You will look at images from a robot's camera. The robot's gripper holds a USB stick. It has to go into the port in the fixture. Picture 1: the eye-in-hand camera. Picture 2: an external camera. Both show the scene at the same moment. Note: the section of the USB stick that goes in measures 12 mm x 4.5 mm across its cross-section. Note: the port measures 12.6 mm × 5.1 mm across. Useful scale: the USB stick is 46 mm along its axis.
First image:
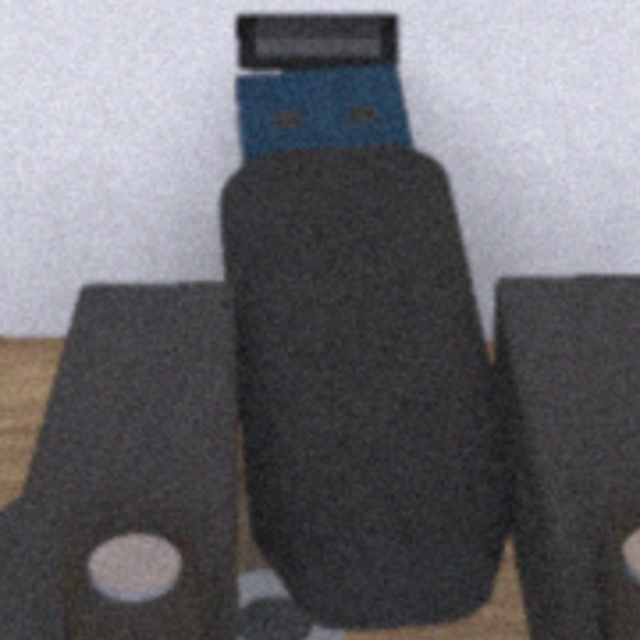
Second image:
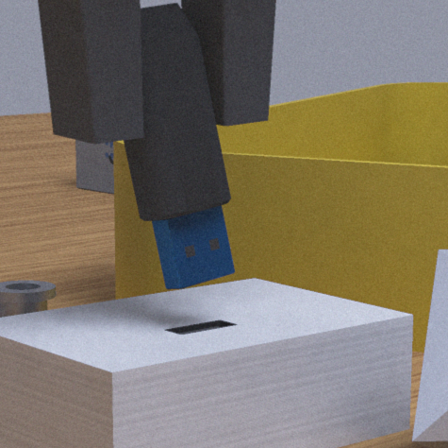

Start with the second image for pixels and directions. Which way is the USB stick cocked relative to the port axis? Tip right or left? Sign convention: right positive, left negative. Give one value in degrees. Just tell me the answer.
12
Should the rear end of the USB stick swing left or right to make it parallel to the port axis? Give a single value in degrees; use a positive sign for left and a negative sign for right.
-12
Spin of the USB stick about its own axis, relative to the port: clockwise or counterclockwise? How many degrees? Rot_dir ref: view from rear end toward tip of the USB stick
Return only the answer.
0 degrees
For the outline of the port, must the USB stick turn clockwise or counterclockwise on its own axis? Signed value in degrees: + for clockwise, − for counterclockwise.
0
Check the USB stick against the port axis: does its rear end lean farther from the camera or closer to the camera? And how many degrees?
4 degrees farther
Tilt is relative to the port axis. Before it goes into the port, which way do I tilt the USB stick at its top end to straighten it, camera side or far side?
Camera side
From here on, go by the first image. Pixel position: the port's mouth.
[317, 41]
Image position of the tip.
[316, 91]
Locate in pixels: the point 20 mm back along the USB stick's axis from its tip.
[346, 279]
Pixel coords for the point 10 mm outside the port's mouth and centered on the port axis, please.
[315, 105]
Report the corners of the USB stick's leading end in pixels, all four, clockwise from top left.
[234, 72], [398, 63], [396, 110], [235, 120]
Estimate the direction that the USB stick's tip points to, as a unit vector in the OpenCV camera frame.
[-0.08, -0.63, 0.77]
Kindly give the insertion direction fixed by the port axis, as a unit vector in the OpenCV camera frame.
[0.04, -0.49, 0.87]
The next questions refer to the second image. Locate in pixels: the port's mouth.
[201, 327]
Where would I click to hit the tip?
[201, 281]
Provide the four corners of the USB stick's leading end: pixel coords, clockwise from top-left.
[165, 289], [219, 273], [236, 272], [181, 289]
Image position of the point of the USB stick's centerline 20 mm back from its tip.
[176, 164]
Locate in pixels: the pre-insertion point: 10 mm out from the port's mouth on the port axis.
[201, 269]
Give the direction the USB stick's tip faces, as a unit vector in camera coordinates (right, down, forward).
[0.19, 0.96, 0.19]
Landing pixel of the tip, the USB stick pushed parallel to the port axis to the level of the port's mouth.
[201, 327]
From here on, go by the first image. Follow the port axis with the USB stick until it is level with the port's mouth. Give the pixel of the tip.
[317, 41]
